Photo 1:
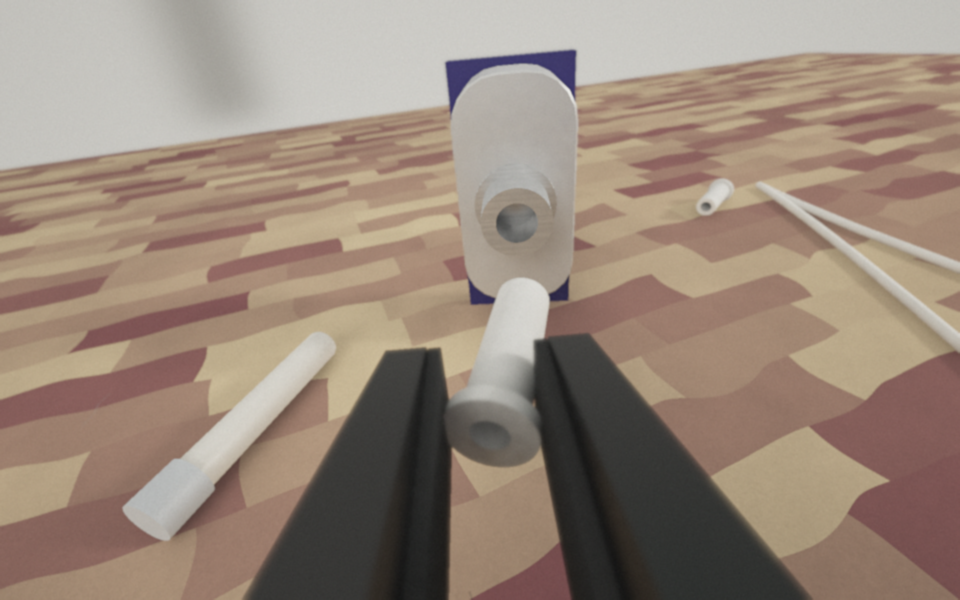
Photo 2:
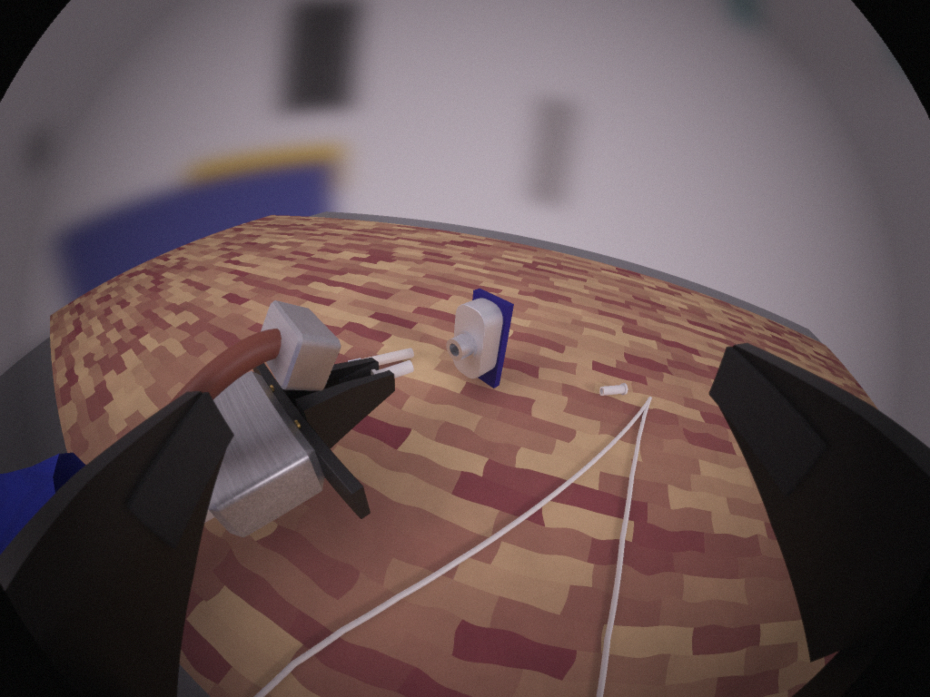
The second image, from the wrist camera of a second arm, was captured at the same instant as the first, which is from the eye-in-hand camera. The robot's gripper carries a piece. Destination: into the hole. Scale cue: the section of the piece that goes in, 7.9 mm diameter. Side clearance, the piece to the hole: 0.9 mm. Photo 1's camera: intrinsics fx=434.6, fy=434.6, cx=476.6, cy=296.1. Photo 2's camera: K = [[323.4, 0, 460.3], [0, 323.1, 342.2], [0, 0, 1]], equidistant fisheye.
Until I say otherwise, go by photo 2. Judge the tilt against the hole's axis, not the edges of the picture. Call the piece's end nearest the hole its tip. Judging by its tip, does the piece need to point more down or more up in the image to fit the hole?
up
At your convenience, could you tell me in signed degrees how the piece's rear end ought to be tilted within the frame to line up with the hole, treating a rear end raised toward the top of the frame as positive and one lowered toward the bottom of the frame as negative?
-6°
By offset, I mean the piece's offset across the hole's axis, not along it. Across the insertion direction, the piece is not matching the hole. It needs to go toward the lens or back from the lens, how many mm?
Back from the lens, 2.1 mm.
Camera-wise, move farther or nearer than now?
Farther
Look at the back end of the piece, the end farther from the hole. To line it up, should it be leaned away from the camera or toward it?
Toward it
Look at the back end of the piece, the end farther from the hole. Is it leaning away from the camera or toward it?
Away
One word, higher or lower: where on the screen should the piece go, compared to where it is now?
lower
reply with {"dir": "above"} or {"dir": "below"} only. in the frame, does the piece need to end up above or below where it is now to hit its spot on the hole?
{"dir": "below"}
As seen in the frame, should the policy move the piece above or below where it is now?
Below
